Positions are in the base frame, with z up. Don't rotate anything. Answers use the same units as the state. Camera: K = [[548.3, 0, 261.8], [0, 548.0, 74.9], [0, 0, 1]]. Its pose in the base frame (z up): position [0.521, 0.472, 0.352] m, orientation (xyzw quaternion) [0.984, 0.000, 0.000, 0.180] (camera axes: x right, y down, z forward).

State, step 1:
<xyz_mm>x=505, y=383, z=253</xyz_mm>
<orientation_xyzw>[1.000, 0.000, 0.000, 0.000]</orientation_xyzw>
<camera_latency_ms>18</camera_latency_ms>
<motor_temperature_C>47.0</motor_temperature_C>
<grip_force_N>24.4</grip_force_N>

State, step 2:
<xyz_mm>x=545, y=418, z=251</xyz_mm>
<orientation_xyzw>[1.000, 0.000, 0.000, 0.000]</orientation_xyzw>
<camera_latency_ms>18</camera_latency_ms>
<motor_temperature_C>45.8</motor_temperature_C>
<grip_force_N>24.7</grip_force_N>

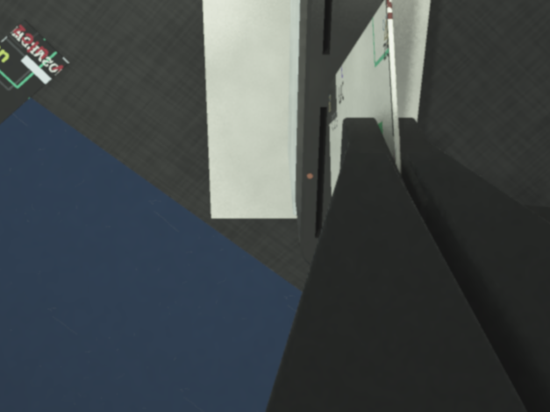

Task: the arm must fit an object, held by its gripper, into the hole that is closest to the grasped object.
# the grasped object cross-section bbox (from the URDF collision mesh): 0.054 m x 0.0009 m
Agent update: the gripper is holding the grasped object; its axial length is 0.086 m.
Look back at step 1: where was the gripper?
x=505, y=383, z=253
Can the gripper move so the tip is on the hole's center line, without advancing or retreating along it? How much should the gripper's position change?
x=-1, y=-14, z=0
